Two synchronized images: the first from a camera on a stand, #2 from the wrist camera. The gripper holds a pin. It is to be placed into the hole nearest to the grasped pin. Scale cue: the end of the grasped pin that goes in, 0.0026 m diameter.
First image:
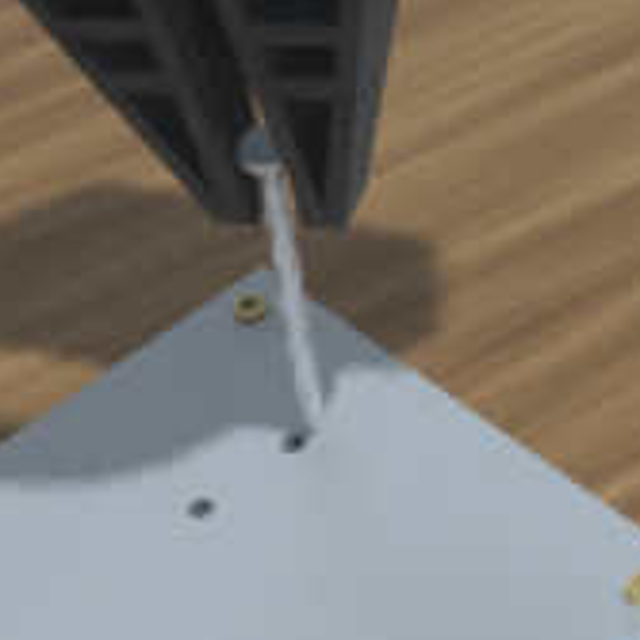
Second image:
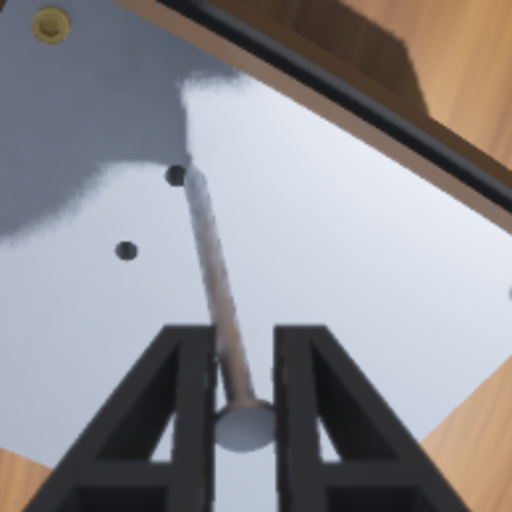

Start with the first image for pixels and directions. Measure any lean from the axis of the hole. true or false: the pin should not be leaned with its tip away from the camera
true
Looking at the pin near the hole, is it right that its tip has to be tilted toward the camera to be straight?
Yes
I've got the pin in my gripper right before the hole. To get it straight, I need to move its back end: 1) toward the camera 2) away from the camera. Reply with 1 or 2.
2
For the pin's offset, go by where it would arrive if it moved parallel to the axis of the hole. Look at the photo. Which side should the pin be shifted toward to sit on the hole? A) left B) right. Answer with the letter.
A
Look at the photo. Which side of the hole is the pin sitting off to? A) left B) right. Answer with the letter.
B
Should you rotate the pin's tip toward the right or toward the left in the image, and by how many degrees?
Toward the right, 5°
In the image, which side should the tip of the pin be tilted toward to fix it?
Right
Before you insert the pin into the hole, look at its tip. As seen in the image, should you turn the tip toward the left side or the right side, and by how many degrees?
The right side, 5 degrees
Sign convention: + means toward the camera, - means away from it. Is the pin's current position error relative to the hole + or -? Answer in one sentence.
The error is -.
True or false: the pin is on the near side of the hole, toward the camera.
False
